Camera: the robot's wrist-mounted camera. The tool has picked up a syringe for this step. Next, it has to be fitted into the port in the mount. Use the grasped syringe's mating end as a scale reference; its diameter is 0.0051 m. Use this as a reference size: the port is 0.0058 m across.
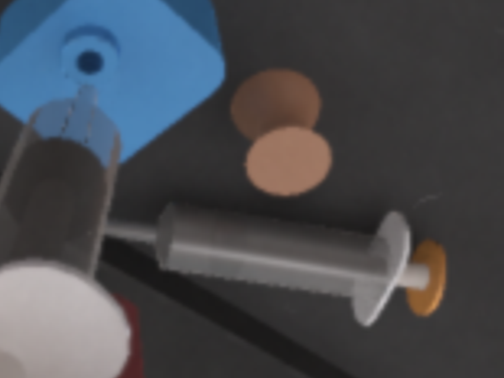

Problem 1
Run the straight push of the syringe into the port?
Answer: Not yet. Tilt the syringe's rear end 6.7° to the right and 11.7° away from the viewer, pivoting on its tip. Shift the syringe 3.0 mm toward the viewer. Then push it straight in.
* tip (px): (88, 93)
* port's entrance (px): (89, 62)
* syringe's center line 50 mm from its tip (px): (47, 219)
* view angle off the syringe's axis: 23.9°
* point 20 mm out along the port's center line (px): (88, 120)
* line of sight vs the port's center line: 32.8°
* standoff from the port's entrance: 6.7 mm
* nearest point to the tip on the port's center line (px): (89, 80)
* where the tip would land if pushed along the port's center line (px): (88, 74)
